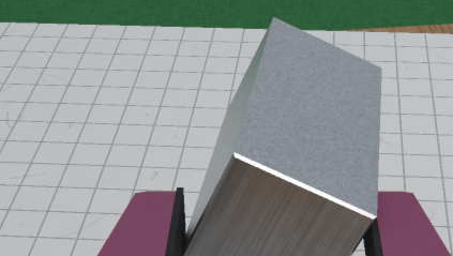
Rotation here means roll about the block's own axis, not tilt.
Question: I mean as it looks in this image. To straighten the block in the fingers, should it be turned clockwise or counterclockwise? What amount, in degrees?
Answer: Counterclockwise, 24.5 deg

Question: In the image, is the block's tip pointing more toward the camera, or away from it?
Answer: Away

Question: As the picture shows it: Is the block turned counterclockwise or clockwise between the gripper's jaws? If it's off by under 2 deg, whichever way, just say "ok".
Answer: Clockwise
